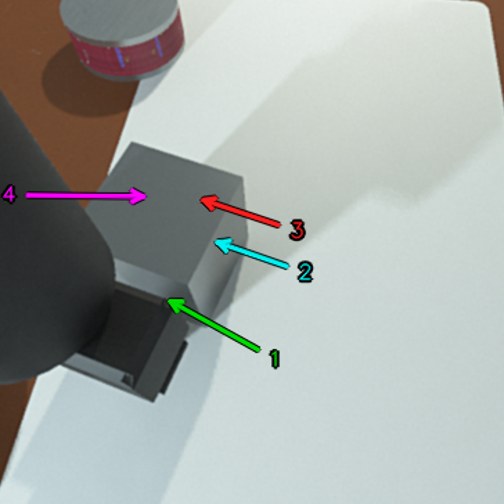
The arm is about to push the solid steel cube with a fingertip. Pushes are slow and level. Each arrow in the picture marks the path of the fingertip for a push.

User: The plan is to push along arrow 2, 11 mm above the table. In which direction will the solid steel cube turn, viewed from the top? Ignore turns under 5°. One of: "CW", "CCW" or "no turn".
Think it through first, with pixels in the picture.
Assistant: The push goes from (286, 266) to (217, 242).
In the picture, it goes mostly left.
The center of mass is at (170, 238). Projected to the push's height, it's at (177, 255).
The push's line passes above the center of mass.
Pushing left, above the center of mass, turns it counterclockwise.
Answer: CCW
